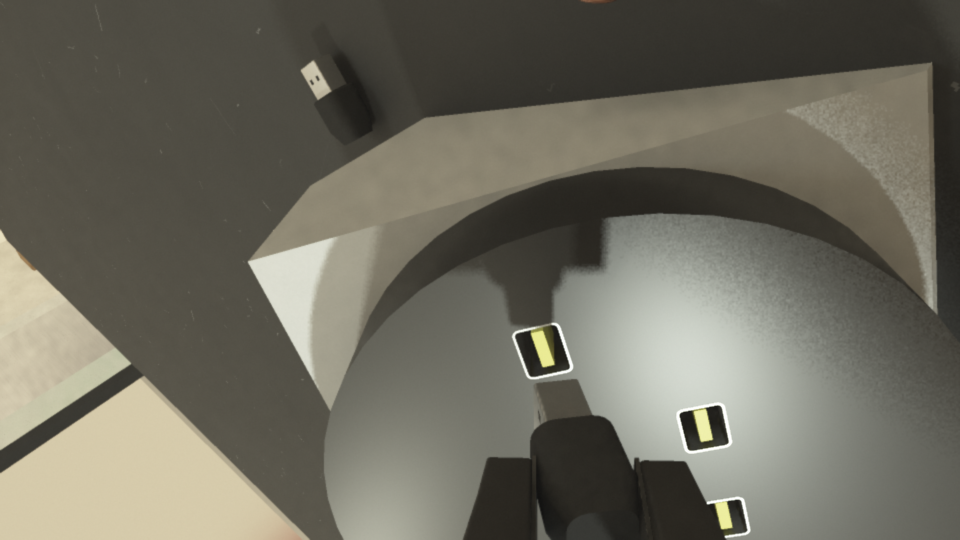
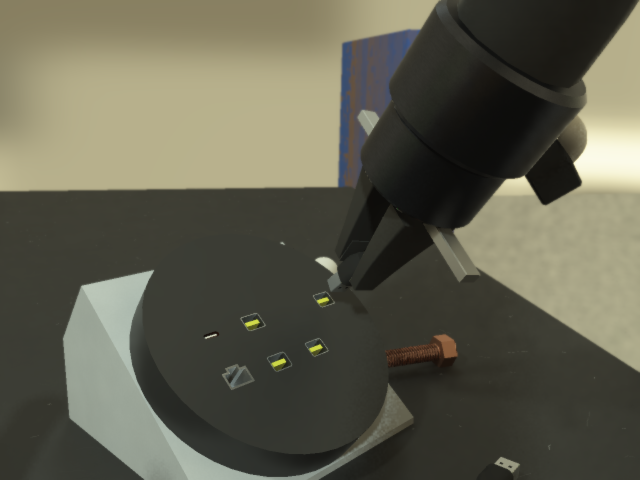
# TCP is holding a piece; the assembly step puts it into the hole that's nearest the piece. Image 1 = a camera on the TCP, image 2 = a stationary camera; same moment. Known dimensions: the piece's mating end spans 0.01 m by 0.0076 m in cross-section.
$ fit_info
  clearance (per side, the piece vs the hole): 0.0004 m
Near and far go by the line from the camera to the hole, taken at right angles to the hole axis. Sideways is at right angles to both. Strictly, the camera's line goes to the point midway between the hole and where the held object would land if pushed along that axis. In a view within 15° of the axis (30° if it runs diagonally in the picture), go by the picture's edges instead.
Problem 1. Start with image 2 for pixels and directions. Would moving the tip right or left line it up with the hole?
left

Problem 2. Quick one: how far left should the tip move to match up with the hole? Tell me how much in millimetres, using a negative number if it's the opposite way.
1

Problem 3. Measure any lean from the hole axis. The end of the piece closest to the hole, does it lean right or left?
It leans left.

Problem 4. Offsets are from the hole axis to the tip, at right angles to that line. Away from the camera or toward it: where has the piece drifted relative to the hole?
Toward it

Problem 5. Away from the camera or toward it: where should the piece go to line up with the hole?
Away from it

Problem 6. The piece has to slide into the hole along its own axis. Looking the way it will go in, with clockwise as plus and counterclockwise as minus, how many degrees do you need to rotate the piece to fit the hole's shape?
-15.5°

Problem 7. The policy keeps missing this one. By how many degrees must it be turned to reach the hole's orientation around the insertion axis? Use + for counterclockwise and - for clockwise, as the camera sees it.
15.5°

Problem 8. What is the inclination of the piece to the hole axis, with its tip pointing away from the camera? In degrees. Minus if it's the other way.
4.9

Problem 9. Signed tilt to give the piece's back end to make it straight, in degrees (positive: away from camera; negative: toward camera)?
+4.9°
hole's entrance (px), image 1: (542, 351)
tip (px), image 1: (555, 404)
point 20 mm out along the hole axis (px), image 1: (543, 424)
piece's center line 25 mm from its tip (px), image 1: (594, 517)
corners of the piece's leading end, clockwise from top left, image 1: (532, 382), (578, 377), (577, 426), (533, 431)
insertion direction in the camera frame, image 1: [0.08, -0.48, 0.87]
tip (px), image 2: (335, 286)
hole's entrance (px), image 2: (323, 299)
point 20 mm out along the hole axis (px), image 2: (340, 276)
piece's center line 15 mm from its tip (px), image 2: (351, 272)
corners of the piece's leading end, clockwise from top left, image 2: (326, 279), (341, 280), (344, 292), (330, 292)
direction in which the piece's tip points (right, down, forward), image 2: [-0.54, 0.52, 0.66]
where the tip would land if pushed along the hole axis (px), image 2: (324, 302)
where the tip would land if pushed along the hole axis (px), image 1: (554, 354)
